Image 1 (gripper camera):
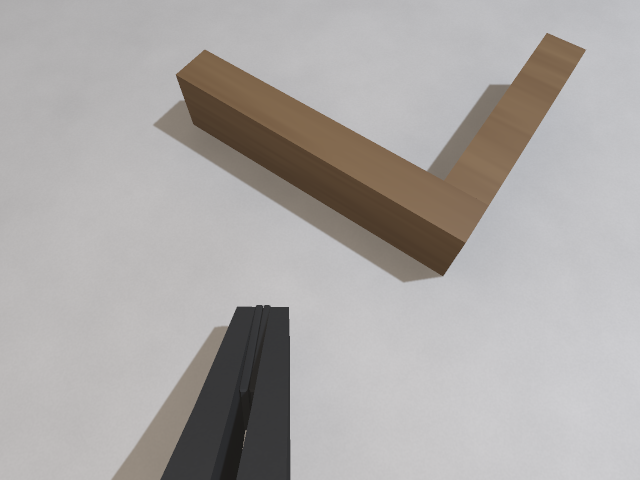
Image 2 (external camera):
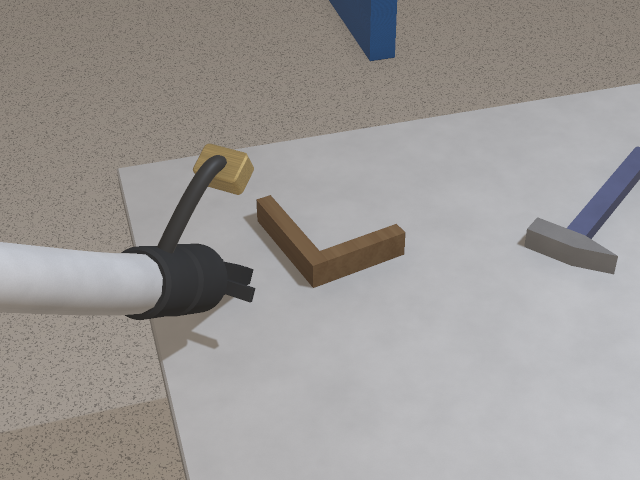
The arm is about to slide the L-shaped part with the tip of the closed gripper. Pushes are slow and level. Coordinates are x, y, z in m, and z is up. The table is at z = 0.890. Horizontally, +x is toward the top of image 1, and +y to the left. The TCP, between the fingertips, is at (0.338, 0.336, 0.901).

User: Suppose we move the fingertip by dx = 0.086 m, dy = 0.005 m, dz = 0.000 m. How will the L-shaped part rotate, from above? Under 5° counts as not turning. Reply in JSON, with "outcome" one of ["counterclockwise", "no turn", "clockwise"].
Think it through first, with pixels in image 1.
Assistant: The push goes from (264, 322) to (264, 117).
In image 1, it goes mostly up.
The center of mass is at (399, 148). Projected to the push's height, it's at (398, 154).
The push's line passes left of the center of mass.
Pushing up, left of the center of mass, turns it clockwise.
Answer: {"outcome": "clockwise"}
